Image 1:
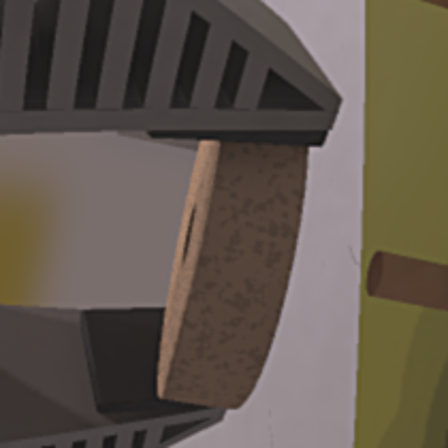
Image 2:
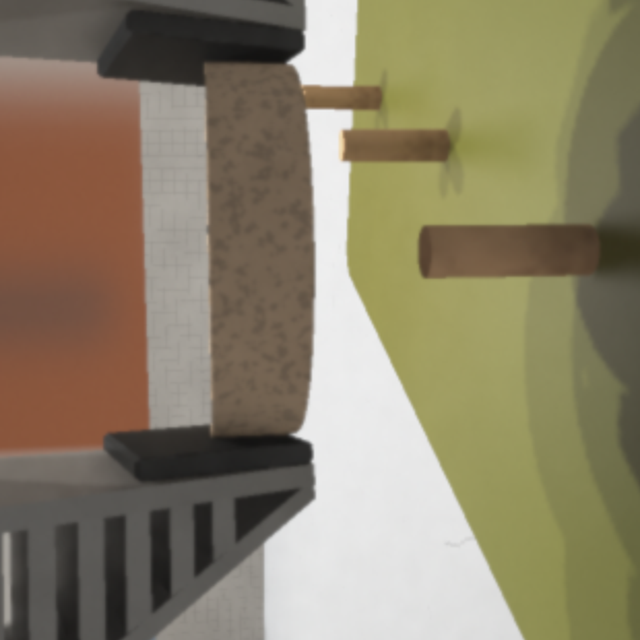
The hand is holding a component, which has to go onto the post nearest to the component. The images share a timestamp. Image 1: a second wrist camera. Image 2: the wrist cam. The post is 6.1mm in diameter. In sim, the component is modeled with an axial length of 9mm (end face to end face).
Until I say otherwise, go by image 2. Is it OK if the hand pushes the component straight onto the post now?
Yes. It's lined up and straight, so guide it straight on.
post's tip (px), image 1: (374, 273)
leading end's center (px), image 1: (261, 249)
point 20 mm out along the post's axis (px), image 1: (224, 242)
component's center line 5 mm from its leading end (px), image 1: (222, 241)
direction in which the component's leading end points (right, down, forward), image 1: [0.96, 0.19, 0.20]
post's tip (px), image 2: (424, 252)
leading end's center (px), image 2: (292, 250)
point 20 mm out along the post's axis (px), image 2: (249, 254)
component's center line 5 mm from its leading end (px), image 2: (247, 251)
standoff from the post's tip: 15.3 mm
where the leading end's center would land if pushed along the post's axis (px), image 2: (424, 248)
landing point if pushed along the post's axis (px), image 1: (375, 272)
